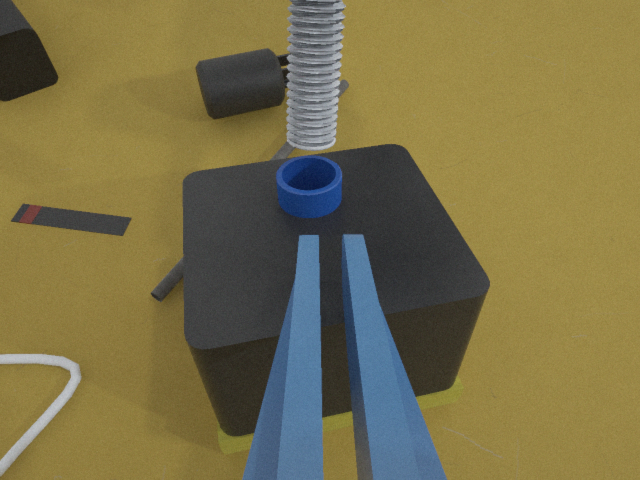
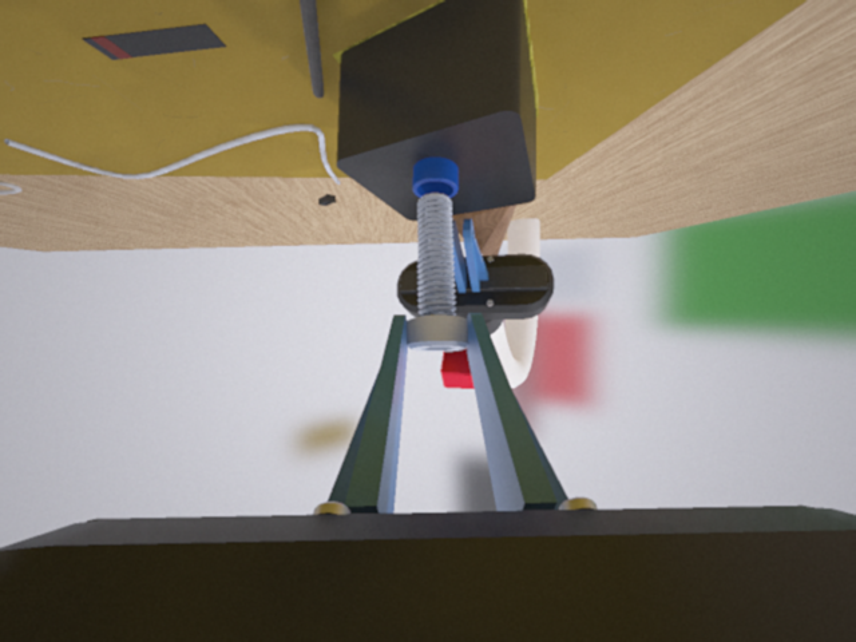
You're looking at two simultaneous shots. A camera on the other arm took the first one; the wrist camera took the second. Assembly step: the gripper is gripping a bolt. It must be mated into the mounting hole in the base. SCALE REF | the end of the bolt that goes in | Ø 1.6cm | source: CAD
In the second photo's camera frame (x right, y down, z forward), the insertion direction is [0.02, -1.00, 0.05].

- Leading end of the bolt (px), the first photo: (311, 141)
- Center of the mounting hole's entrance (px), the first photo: (308, 173)
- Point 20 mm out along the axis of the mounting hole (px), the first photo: (306, 117)
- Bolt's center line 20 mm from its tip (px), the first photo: (313, 76)
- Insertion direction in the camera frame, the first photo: [0.02, 0.71, 0.70]
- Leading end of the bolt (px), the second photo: (434, 203)
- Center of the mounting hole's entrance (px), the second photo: (435, 190)
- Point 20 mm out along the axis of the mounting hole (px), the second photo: (434, 232)
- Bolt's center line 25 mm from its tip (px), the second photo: (435, 254)
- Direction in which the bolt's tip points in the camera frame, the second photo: [-0.02, -0.98, 0.21]
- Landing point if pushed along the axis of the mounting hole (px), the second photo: (434, 184)
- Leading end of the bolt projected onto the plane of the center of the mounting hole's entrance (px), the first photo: (311, 163)
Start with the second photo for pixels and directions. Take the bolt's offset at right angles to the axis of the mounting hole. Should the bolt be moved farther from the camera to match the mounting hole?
Yes
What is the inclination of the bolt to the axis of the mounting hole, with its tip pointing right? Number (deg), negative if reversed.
-2
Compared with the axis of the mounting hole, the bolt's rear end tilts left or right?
Right
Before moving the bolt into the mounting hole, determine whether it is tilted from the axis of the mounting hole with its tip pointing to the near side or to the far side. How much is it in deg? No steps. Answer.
9° to the far side
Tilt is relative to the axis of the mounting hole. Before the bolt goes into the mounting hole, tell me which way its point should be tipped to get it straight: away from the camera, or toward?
Toward
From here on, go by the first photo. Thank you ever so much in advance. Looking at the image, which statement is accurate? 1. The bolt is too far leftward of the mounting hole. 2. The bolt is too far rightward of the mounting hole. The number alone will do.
2
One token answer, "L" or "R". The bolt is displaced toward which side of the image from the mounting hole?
R
